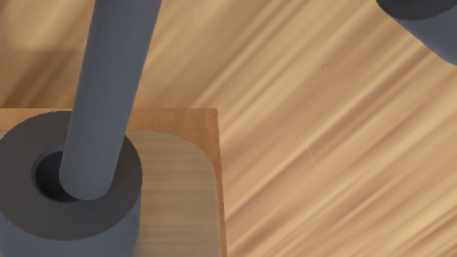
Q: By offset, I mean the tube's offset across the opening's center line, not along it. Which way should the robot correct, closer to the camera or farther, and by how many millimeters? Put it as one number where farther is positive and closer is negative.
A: +1.2 mm
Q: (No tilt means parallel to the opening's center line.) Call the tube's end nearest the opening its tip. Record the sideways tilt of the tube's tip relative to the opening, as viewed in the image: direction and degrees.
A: Left, 8°
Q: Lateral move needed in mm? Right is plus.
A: -3.0 mm
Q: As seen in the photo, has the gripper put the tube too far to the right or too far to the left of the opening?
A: It has put it too far to the right.
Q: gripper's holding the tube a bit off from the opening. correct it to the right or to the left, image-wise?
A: to the left
